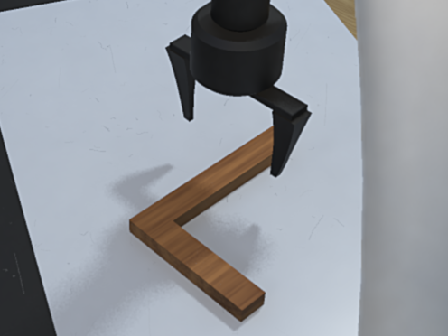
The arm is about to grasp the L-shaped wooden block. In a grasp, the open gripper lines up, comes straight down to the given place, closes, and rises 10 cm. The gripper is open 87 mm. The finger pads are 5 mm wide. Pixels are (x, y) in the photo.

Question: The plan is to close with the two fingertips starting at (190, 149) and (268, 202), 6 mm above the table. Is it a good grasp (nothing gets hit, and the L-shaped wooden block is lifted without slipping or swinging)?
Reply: Yes
